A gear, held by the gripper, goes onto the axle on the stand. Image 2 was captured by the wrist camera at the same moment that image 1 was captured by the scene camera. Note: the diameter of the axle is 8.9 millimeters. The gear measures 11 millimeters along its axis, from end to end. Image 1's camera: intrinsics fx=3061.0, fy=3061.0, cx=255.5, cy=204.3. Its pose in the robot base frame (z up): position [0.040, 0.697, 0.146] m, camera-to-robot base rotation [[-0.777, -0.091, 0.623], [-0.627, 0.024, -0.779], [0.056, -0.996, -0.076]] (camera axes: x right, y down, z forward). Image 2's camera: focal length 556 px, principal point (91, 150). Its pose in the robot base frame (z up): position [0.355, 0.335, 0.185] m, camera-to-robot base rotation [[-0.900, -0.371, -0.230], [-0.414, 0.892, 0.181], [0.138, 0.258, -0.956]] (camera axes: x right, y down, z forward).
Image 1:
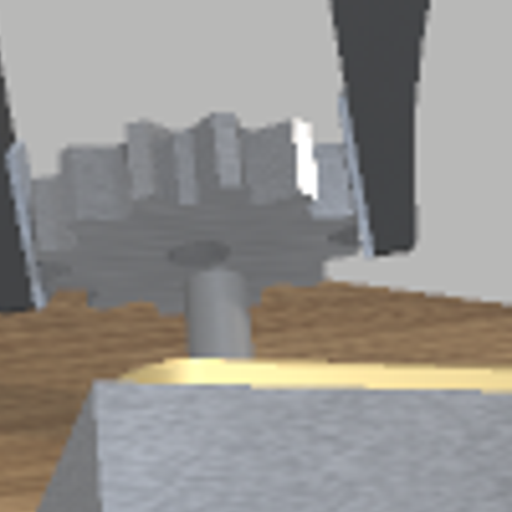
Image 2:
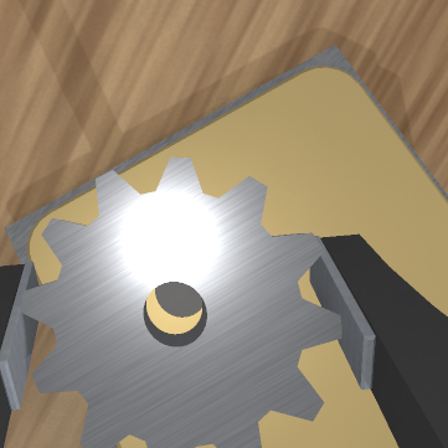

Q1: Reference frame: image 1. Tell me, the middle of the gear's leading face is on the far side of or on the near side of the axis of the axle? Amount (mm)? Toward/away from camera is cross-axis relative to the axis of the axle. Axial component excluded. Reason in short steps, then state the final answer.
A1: Leading end at (199, 254), axle at (214, 284)
Gap along the axis ≈ 3.9 mm
Pushed straight on, it lands at (201, 278)
Its miss has a component of 6.4 px to the near side
Scale that way ≈ 3.18 px/mm
Offset = 6.4 / 3.18 = 2.0 mm
So: near side, 2.0 mm
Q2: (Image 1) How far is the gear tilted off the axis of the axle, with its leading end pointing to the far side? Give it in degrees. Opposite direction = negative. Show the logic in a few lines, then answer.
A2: Leading end at (199, 254)
10 mm back along its center line: (192, 188)
If it were straight, that would be at (193, 191)
The difference has a component of 2.7 px to the near side
At about 3.33 px/mm, that's 2.7 / 3.33 = 0.8 mm
Its back end leans asin(0.8 / 10) = 5° that way, so its leading end points to the far side
So: 5
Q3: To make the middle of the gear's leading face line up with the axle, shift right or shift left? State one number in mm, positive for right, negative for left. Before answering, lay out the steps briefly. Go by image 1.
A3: Leading end at (199, 254), axle at (214, 284)
Gap along the axis ≈ 3.9 mm
Pushed straight on, it lands at (201, 278)
Its miss has a component of 12.8 px left
Scale that way ≈ 7.17 px/mm
Offset = 12.8 / 7.17 = 1.8 mm
So: 1.8
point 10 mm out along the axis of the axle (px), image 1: (209, 220)
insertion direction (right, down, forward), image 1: [0.08, 0.88, -0.46]
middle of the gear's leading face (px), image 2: (174, 305)
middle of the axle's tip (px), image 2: (181, 290)
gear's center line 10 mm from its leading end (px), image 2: (174, 313)
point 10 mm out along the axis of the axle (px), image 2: (182, 290)
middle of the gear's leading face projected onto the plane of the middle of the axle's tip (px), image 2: (174, 304)
